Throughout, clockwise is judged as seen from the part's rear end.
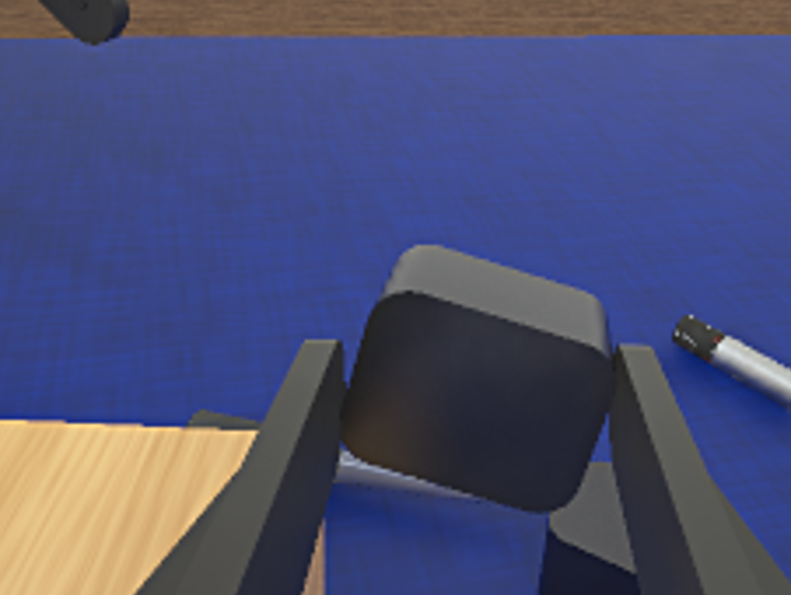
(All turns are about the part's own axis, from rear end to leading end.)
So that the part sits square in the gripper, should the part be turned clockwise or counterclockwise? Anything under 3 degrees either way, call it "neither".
Counterclockwise
